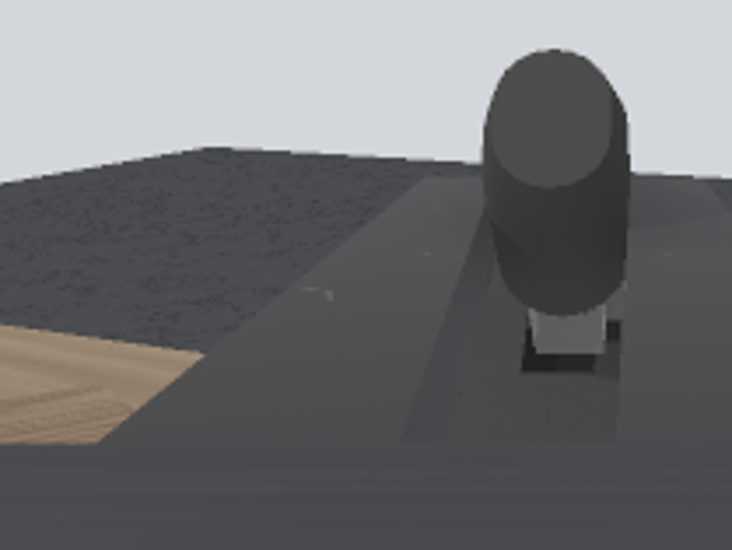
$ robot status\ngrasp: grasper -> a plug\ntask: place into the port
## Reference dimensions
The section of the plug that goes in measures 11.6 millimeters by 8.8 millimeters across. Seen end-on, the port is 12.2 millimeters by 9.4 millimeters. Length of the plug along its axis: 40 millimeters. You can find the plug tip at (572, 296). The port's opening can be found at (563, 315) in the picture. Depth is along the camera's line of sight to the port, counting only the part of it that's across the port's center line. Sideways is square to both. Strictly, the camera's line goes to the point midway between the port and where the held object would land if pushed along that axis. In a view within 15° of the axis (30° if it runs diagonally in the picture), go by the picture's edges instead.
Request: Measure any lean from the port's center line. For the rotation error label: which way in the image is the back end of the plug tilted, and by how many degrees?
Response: Right, 5°

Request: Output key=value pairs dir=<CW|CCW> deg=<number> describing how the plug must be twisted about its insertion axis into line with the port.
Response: dir=CW deg=4

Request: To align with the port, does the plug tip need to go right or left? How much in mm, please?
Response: 1.4 mm left

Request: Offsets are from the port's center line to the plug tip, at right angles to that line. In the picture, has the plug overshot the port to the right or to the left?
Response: It has overshot to the right.

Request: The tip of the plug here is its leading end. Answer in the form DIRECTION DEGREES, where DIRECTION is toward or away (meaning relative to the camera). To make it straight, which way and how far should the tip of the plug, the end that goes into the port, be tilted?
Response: toward 8

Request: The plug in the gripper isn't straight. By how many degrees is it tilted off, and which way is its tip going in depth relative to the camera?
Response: 8°, tip away from the camera
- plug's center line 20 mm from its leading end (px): (562, 215)
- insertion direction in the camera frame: [0.14, 0.60, 0.79]
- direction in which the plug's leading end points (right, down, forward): [0.00, 0.52, 0.85]
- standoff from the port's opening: 3.2 mm
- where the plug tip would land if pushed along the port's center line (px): (577, 310)
